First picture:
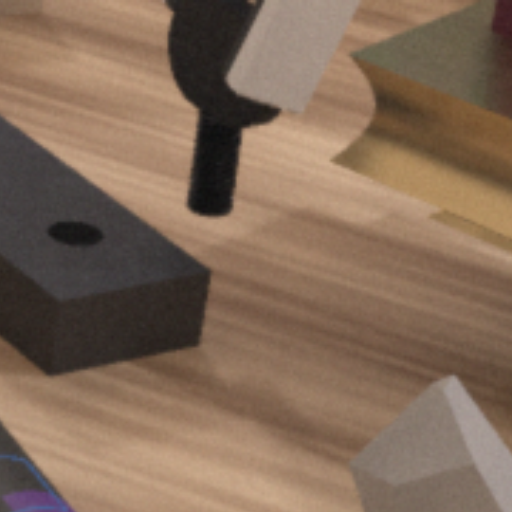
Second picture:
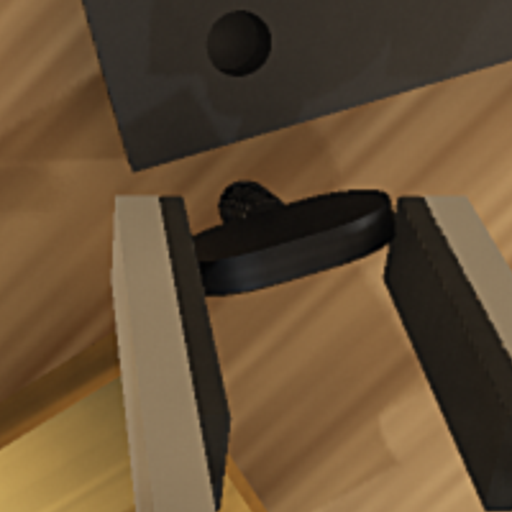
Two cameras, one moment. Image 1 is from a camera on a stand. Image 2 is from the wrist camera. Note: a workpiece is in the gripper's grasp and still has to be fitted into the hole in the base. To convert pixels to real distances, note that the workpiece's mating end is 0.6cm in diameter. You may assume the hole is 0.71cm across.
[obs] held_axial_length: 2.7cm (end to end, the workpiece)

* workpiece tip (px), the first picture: (208, 208)
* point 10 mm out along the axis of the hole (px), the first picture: (85, 160)
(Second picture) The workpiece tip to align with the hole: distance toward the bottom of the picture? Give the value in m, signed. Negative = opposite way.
-0.0174
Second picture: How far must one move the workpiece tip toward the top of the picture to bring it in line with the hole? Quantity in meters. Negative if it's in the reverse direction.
0.0174
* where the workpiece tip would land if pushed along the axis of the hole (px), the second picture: (240, 201)
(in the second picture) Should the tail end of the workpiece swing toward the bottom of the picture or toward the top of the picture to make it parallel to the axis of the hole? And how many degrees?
down, 1 degree
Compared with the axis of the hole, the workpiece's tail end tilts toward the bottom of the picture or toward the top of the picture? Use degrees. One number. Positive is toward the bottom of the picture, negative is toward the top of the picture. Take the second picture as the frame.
-1
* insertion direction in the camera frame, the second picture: [0.01, -0.25, 0.97]
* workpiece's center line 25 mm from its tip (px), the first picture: (234, 18)
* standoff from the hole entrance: 0.0025 m
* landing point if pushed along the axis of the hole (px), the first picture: (206, 226)
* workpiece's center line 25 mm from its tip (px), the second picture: (296, 253)
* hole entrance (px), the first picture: (75, 233)
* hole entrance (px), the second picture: (239, 43)
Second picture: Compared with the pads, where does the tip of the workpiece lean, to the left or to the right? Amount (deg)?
left, 1 degree
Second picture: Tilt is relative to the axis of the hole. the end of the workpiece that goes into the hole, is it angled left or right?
left
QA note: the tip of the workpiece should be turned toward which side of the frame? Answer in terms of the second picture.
Right
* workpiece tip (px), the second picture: (243, 205)
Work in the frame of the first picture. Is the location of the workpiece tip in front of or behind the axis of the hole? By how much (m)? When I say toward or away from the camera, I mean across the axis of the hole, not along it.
behind, 0.0070 m
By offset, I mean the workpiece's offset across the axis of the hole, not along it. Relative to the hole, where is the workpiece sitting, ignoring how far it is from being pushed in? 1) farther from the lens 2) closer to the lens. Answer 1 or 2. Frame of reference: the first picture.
1
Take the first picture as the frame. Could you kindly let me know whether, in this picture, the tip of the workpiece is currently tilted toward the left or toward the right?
The tip is tilted toward the right.
